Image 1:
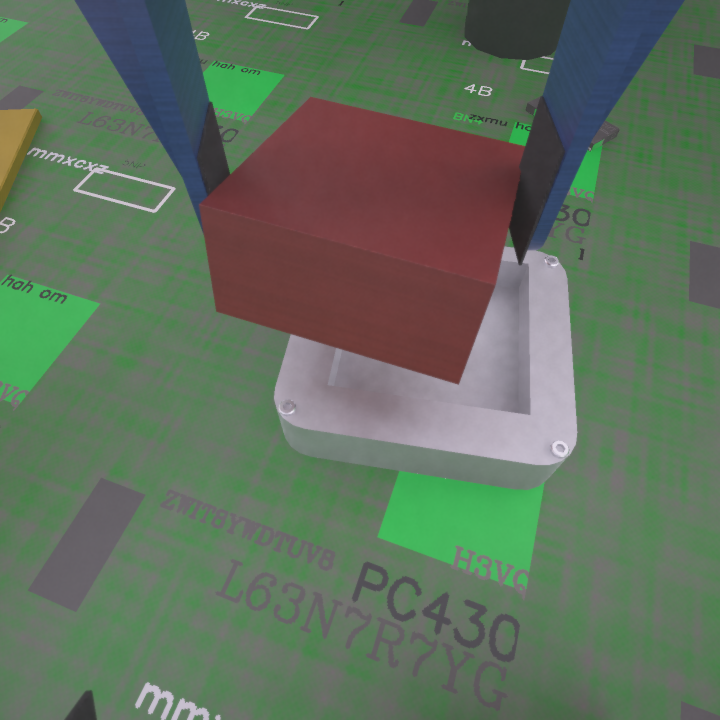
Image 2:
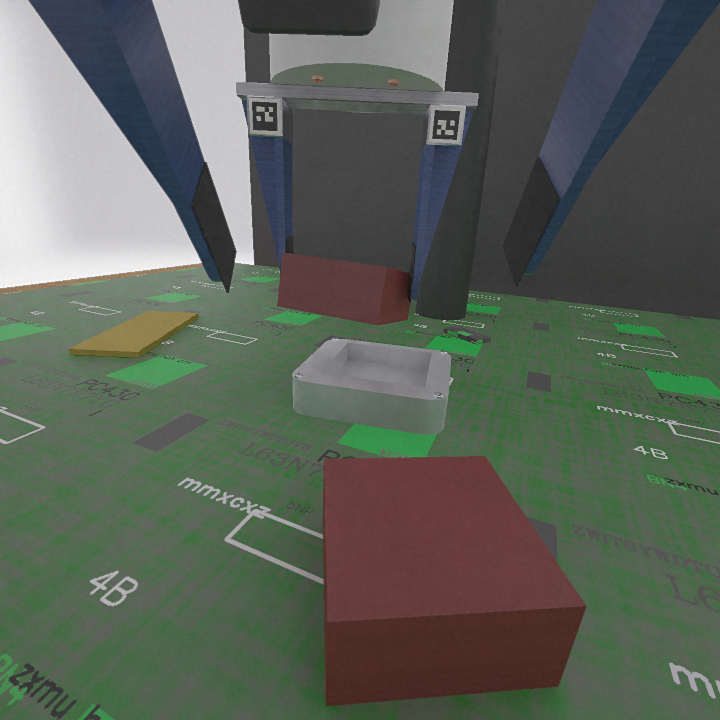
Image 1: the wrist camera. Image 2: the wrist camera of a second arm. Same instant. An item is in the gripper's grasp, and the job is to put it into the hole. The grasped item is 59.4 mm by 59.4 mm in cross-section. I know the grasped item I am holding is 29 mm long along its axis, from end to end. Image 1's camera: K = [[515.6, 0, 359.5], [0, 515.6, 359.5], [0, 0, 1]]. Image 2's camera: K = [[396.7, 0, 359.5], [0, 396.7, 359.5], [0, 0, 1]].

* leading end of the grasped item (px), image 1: (370, 272)
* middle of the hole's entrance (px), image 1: (436, 319)
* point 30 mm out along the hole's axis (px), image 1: (449, 255)
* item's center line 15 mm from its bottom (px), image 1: (377, 224)
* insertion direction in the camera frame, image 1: [0.00, 0.54, 0.84]
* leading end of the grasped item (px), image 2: (347, 313)
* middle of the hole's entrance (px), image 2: (381, 361)
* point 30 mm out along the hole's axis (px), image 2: (384, 316)
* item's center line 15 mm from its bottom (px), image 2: (350, 288)
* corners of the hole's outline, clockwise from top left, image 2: (347, 342), (432, 352), (424, 387), (320, 372)
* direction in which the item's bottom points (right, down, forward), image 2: [-0.15, 0.97, 0.20]
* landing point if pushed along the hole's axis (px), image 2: (345, 364)
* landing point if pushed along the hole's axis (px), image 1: (368, 341)

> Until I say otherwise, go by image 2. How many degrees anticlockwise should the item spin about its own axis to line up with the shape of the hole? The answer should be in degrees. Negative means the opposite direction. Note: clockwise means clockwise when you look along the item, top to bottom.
+9

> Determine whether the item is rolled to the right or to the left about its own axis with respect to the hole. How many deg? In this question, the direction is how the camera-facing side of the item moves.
9 degrees left

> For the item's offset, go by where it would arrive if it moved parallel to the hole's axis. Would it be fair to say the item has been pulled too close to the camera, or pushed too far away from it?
pulled

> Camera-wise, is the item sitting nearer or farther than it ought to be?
nearer

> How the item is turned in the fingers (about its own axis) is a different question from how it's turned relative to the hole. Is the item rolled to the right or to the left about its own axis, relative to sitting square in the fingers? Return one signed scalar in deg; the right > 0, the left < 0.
-20

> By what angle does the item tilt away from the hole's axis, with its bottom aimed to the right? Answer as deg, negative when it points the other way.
-5

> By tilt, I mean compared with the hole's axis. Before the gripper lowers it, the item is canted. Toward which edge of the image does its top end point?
Right

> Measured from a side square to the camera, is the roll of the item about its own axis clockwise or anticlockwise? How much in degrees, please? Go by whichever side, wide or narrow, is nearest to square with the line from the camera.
23 degrees clockwise

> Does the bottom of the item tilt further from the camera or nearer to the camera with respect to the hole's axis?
nearer

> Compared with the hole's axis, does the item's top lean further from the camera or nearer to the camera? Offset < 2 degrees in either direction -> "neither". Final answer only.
further

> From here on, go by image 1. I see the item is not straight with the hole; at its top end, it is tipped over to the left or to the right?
It is tipped to the right.
